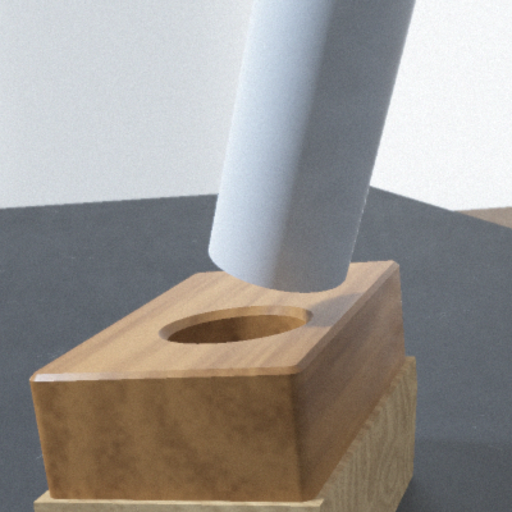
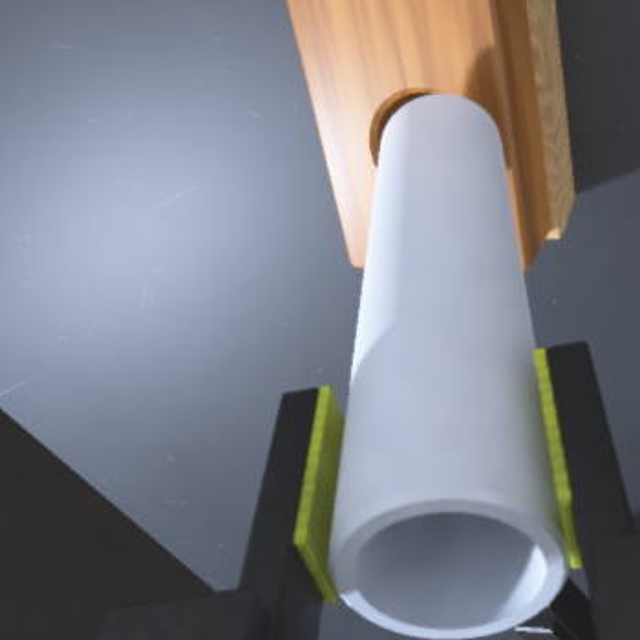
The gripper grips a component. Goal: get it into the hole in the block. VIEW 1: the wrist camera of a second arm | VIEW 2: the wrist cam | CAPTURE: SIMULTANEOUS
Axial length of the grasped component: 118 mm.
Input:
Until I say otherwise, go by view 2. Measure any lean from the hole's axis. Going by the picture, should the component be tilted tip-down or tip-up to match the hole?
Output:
tip-down
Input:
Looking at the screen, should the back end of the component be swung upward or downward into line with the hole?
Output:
upward
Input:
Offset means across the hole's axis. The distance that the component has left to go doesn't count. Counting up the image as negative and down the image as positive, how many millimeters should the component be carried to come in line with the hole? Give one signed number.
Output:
+5.4 mm
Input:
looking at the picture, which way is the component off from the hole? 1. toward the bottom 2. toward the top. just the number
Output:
2
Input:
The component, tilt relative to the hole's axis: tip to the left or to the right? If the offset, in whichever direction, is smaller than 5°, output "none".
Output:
Left
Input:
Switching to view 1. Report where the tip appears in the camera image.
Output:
x=277, y=260
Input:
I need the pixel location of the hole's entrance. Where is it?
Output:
x=235, y=323
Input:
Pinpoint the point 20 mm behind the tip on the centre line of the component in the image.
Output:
x=297, y=170
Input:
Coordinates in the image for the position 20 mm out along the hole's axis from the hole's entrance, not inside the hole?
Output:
x=224, y=230
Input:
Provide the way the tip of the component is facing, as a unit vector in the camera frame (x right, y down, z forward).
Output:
[-0.15, 0.82, 0.55]
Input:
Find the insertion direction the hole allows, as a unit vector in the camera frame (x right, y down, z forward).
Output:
[0.13, 0.94, 0.32]
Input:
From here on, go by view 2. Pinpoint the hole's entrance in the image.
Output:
x=426, y=149
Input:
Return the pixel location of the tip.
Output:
x=441, y=150
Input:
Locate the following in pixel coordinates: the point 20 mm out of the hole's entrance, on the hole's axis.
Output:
x=395, y=177
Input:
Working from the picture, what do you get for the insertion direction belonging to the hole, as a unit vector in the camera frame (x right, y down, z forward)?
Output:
[0.36, -0.45, 0.82]
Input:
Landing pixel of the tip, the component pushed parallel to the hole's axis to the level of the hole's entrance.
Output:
x=458, y=134
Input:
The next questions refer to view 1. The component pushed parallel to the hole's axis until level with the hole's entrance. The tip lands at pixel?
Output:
x=283, y=317
